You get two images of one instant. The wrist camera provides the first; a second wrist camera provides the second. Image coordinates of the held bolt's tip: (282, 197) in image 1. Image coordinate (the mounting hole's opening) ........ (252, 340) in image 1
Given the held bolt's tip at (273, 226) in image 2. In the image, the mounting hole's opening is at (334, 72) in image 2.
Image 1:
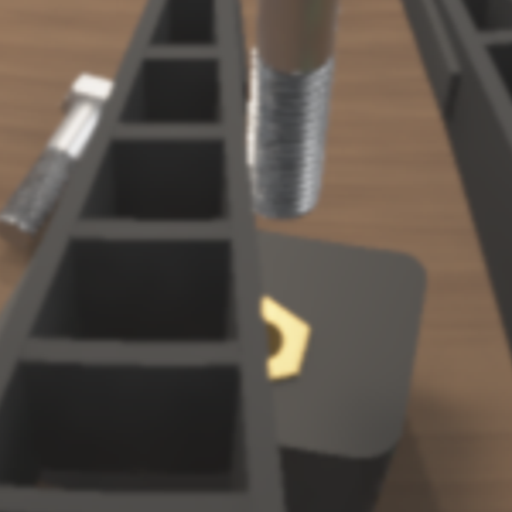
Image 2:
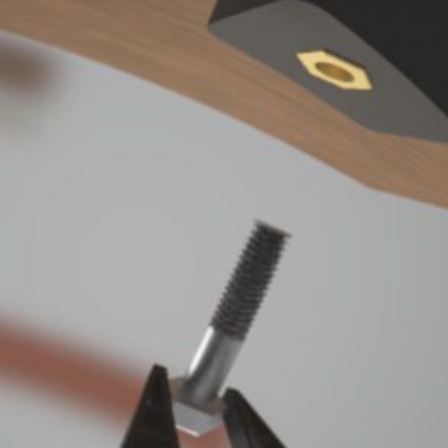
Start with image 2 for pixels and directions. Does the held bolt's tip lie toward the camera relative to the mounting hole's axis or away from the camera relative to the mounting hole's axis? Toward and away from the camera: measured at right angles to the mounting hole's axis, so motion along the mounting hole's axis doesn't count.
toward

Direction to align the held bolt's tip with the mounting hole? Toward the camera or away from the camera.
away

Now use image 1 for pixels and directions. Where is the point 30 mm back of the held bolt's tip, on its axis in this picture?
(296, 29)

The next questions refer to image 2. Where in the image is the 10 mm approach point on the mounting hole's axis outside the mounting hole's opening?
(321, 108)

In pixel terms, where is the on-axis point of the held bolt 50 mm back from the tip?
(188, 409)

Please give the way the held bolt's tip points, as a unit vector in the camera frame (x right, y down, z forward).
[0.36, -0.91, -0.22]

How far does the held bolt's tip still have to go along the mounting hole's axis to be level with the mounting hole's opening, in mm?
41.0 mm

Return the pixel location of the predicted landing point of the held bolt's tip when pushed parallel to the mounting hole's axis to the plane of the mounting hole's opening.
(334, 65)

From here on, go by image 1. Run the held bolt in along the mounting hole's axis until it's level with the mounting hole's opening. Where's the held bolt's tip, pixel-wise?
(265, 357)

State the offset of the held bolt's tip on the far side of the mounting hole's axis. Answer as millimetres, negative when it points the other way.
-3.6
